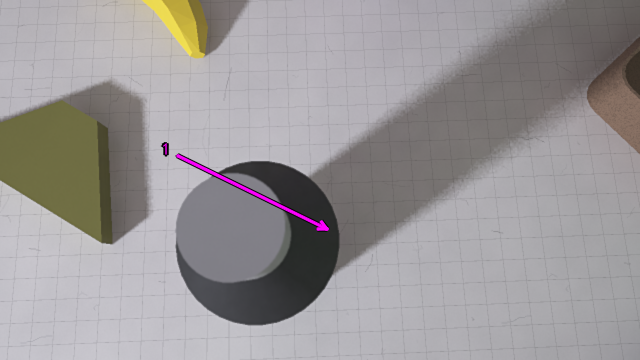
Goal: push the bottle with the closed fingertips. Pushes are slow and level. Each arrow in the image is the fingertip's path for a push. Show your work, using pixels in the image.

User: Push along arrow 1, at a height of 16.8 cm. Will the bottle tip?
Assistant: Center of mass: (271, 246)
Path: (177, 155) to (326, 228)
The push is 16.8 cm up, and the edge of the base is 3.1 cm past the center of mass.
Tipping takes table friction over about 0.2, and most tables have more.
Answer: Yes.
